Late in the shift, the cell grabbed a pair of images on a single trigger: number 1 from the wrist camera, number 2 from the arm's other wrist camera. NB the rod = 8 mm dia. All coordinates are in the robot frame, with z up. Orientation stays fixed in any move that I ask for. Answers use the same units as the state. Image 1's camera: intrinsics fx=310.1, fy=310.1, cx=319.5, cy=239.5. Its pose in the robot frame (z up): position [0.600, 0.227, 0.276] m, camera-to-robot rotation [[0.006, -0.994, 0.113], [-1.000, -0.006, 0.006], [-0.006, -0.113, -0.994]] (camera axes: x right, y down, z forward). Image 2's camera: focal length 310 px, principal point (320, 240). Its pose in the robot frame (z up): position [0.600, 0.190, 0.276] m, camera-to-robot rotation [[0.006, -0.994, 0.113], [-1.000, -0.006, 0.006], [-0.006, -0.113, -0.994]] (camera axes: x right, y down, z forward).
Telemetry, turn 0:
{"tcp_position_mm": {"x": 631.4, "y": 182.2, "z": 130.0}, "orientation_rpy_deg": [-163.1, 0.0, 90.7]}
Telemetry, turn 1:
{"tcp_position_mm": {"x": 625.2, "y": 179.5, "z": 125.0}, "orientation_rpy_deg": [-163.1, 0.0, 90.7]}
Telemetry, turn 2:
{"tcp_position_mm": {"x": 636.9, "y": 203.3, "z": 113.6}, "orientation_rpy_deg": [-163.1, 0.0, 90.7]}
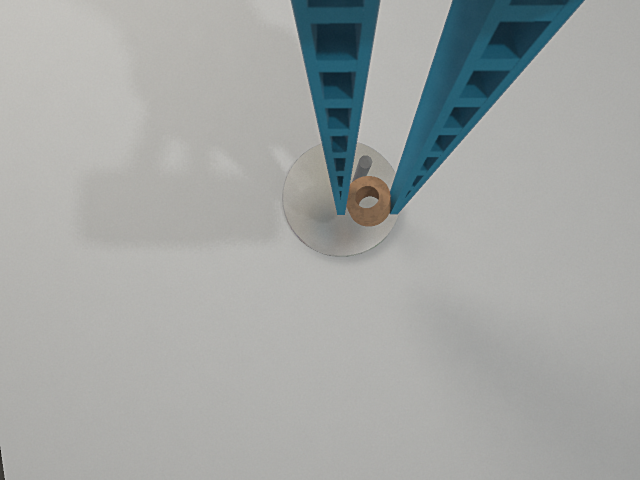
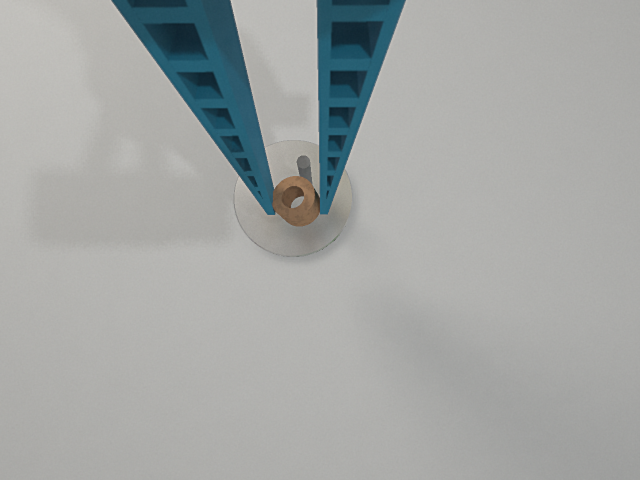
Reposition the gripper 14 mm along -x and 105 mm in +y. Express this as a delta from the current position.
{"x": -14.0, "y": 105.0, "z": 0.0}
